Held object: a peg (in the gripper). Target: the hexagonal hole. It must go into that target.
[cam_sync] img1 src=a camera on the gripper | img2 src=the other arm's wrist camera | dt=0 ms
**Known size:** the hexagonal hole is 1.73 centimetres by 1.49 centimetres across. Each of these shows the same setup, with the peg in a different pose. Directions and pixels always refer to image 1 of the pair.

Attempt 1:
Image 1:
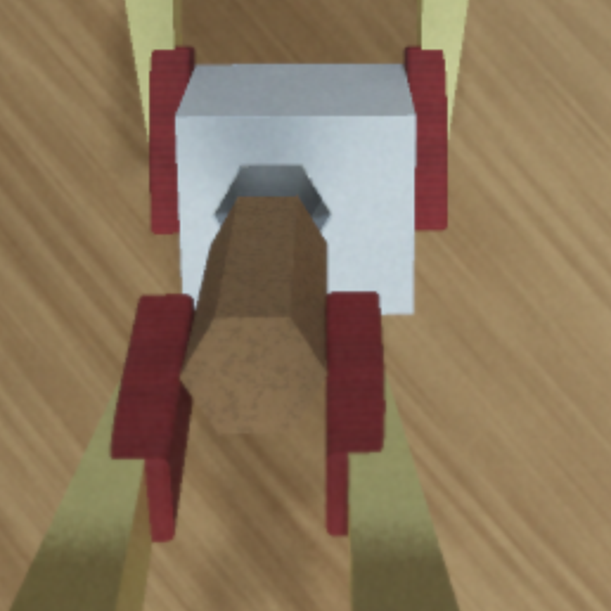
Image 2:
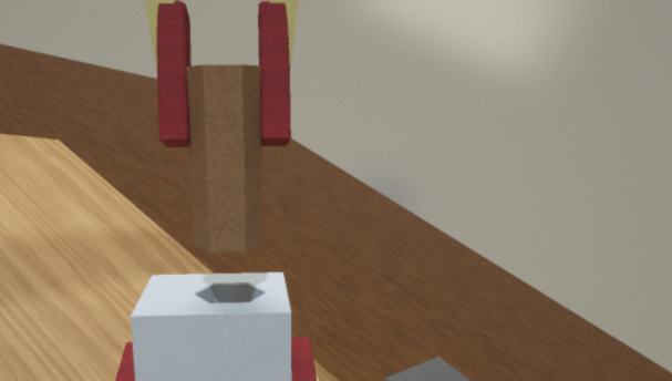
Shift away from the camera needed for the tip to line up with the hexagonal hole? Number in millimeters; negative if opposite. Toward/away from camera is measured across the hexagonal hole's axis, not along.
0.0
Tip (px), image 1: (269, 244)

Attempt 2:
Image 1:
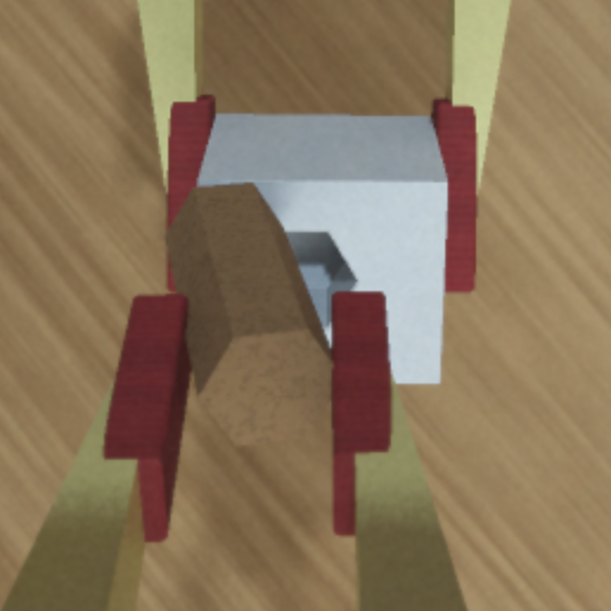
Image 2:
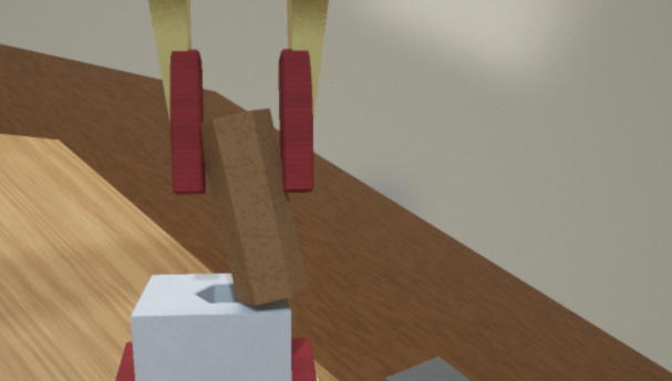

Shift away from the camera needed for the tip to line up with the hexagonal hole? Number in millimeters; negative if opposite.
7.3
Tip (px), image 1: (224, 231)
